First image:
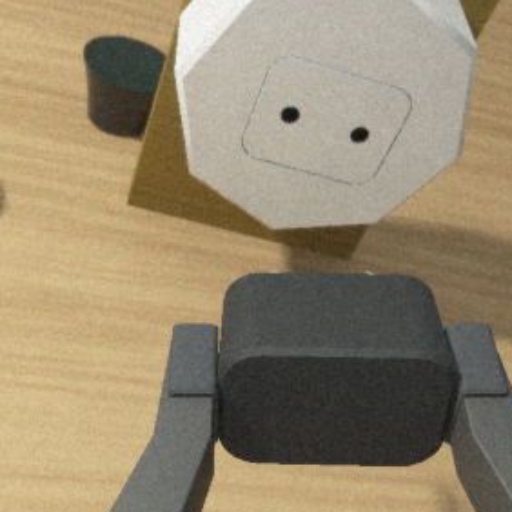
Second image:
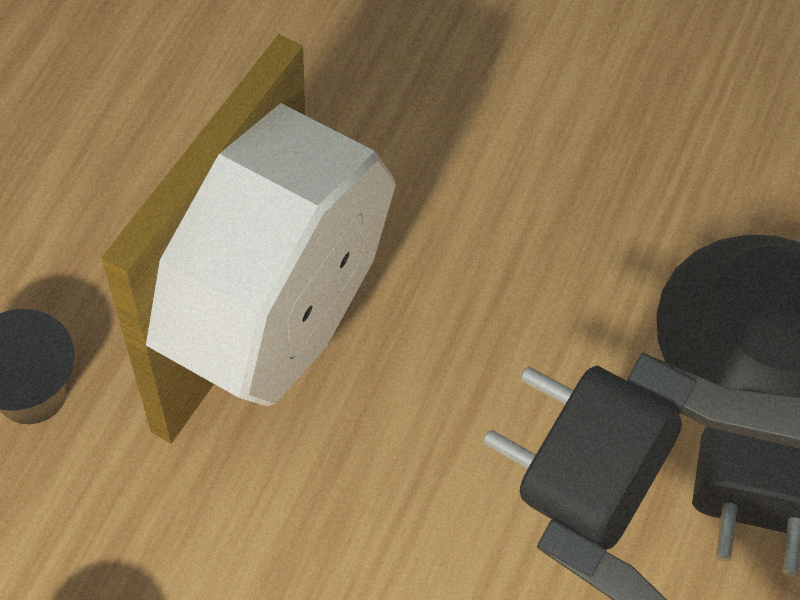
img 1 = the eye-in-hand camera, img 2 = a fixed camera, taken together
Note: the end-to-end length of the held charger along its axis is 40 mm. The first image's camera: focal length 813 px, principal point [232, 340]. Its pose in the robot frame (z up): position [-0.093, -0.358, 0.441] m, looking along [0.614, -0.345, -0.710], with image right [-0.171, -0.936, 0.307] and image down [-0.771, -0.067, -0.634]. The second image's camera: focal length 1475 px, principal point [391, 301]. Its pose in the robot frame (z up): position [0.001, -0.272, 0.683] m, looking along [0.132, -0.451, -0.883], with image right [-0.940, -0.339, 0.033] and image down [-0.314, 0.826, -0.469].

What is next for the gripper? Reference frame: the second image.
Swing the held charger's rear end 11° to the far side, pivoting on its tip. Roll it 18° clockwise, as seen from its rear end. Move the held charger 5 mm toward the top of the picture and 2 mm to the far side. Then guide it straight in.
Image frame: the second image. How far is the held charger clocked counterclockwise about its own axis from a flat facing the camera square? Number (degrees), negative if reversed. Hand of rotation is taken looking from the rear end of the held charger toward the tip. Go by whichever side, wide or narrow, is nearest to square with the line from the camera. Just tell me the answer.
-6
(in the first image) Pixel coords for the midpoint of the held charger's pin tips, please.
[320, 279]
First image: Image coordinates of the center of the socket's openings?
[325, 125]
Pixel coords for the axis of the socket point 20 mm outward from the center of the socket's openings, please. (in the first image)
[331, 173]
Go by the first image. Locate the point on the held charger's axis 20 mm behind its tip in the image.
[326, 338]
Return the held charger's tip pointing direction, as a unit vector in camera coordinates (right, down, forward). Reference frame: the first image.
[0.03, -0.61, 0.79]
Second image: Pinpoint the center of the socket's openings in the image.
[326, 286]
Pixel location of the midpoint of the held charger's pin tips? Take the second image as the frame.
[505, 404]
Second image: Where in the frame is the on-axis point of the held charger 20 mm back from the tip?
[572, 441]
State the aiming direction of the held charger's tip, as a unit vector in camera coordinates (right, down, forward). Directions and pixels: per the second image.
[-0.81, -0.44, 0.39]
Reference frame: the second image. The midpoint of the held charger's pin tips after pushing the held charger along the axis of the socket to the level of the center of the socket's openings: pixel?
[315, 302]
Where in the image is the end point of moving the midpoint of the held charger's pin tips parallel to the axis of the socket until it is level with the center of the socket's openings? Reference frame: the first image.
[305, 120]
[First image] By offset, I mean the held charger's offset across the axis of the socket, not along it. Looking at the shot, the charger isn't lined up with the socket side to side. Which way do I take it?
Right
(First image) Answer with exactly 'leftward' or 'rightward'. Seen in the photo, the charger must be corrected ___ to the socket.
rightward
